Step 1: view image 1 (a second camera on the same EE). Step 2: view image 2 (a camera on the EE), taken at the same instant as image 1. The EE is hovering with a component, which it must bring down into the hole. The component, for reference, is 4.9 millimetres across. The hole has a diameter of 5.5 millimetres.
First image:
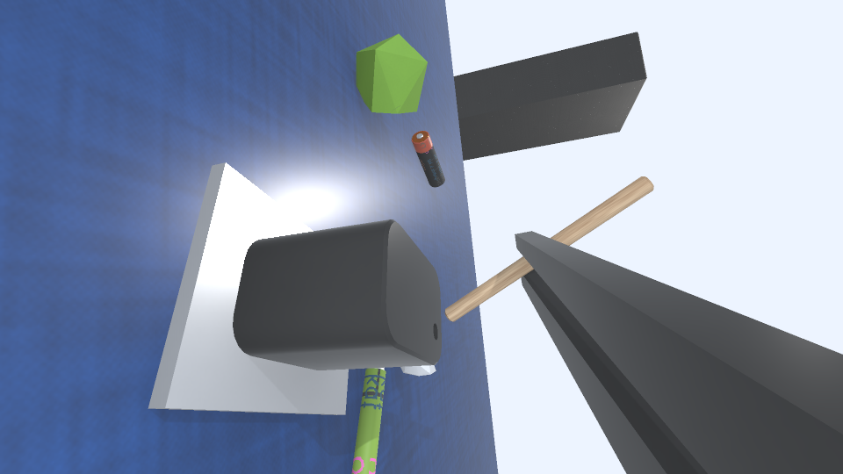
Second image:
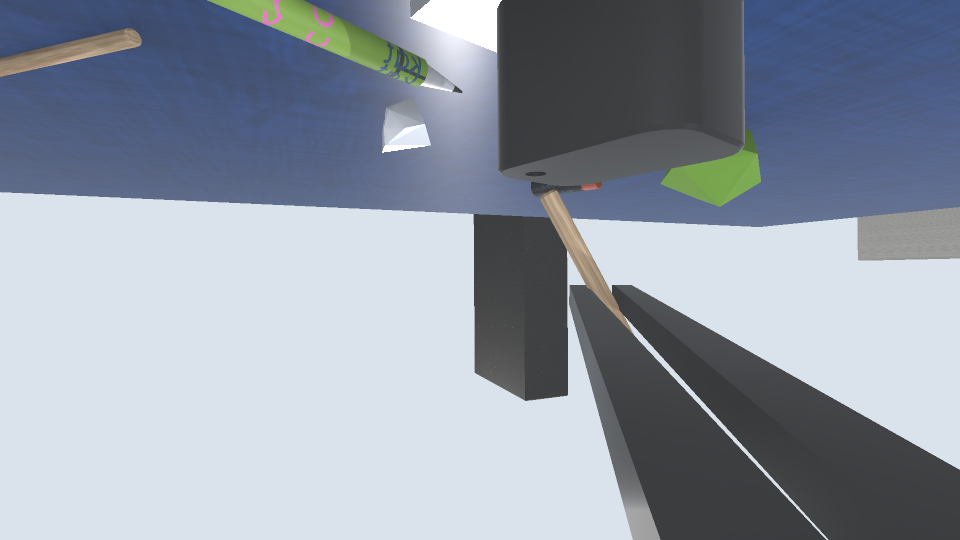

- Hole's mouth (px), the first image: (435, 331)
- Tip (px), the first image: (448, 316)
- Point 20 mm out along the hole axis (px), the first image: (498, 327)
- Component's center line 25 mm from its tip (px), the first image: (511, 273)
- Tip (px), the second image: (547, 192)
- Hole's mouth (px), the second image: (535, 174)
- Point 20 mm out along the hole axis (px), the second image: (536, 252)
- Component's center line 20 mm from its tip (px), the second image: (583, 259)
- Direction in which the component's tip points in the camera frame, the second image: [-0.48, -0.88, -0.04]
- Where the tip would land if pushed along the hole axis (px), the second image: (547, 176)
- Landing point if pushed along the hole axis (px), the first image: (435, 317)
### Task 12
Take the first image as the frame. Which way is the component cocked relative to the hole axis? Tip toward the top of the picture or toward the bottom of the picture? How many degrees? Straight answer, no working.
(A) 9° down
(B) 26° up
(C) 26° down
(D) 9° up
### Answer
C
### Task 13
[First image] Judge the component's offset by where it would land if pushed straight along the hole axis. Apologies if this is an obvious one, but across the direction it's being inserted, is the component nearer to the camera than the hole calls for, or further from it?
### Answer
further
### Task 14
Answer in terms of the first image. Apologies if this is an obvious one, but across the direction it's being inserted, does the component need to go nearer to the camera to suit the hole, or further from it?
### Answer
nearer
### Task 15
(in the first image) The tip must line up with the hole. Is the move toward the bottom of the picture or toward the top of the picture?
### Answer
Down
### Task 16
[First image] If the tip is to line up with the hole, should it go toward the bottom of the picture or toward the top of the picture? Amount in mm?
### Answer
4.6 mm down
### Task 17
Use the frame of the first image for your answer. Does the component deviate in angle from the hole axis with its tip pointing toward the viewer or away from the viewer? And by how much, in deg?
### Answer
11° away
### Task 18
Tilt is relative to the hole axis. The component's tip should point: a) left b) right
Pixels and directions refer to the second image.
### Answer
b
